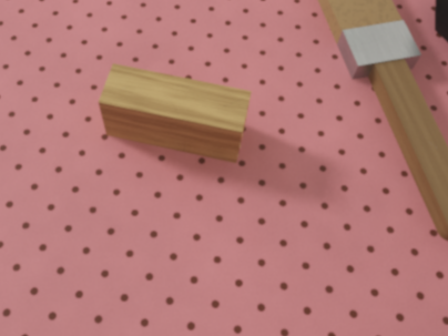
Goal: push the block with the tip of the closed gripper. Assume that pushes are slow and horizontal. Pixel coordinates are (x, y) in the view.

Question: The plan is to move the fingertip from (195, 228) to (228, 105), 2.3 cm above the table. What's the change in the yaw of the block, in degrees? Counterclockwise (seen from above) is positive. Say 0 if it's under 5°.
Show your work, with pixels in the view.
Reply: In the view, it goes mostly up.
The center of mass is at (175, 114). Projected to the push's height, it's at (175, 106).
The push's line passes right of the center of mass.
Pushing up, right of the center of mass, turns it counterclockwise.
Answer: 35
